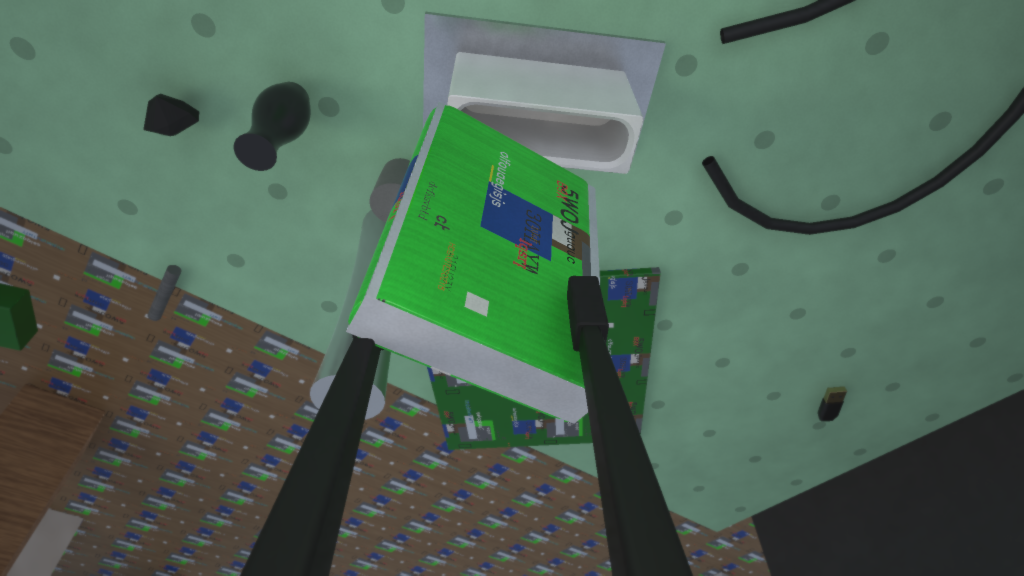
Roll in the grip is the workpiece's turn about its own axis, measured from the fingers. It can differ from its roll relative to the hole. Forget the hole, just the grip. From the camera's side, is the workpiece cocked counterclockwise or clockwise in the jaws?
clockwise
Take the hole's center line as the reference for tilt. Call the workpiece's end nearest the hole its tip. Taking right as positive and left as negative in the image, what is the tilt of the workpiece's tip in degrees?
5°
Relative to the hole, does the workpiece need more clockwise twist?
No.
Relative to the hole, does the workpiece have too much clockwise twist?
Yes.
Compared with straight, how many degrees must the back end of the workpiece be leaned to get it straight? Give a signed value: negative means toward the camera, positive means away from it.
-2°
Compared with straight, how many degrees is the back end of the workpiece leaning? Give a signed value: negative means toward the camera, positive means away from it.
+2°
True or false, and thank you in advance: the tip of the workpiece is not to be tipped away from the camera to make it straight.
False
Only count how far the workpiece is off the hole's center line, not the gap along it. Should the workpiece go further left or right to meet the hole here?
right
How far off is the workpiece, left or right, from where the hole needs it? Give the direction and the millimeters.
13 mm left
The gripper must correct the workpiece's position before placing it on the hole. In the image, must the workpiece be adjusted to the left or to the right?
To the right
